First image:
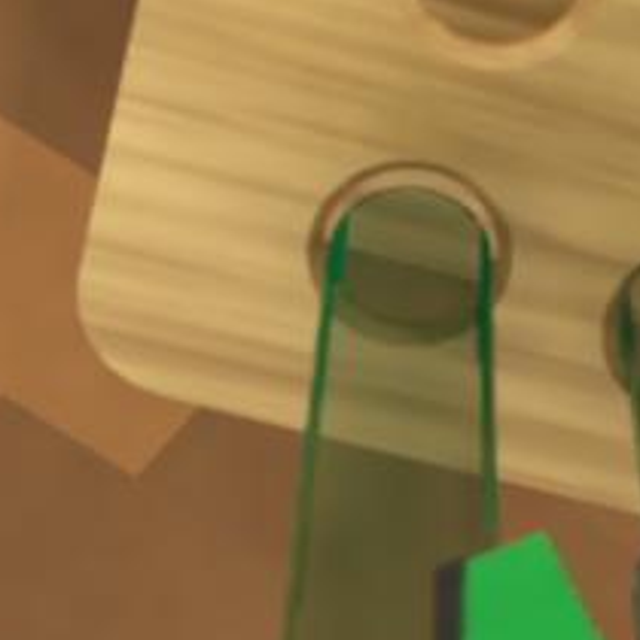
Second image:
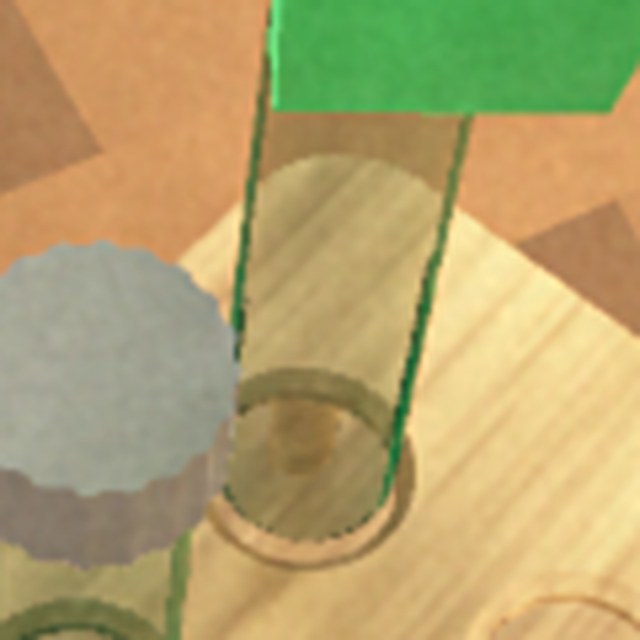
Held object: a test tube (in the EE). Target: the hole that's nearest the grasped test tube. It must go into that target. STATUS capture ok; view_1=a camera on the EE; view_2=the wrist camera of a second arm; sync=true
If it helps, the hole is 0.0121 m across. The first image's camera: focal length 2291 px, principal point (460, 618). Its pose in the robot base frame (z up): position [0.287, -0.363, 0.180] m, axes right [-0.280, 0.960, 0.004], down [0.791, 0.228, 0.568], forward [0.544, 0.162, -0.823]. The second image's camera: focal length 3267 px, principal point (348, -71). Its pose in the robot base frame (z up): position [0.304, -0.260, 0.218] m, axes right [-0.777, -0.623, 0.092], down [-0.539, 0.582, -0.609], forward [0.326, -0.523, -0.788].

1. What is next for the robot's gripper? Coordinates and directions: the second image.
It's lined up and straight, so push it straight in.

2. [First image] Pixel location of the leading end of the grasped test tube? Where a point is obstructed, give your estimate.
(409, 257)

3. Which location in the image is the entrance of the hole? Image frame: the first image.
(409, 256)

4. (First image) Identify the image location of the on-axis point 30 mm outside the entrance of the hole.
(402, 478)

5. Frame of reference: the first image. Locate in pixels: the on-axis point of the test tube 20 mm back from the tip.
(402, 397)

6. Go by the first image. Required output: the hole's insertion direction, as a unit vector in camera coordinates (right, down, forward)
[0.00, -0.57, 0.82]

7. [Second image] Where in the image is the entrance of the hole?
(303, 467)

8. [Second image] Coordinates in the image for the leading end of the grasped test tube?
(303, 465)

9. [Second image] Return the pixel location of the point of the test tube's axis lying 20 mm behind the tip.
(332, 298)

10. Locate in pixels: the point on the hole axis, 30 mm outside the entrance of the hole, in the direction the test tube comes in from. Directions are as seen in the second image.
(346, 208)

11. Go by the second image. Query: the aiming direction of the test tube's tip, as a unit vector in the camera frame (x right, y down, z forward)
[-0.09, 0.61, 0.78]

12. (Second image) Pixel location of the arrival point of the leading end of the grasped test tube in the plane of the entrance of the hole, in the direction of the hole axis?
(303, 467)

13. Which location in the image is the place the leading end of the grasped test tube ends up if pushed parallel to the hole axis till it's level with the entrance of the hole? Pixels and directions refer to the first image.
(409, 256)
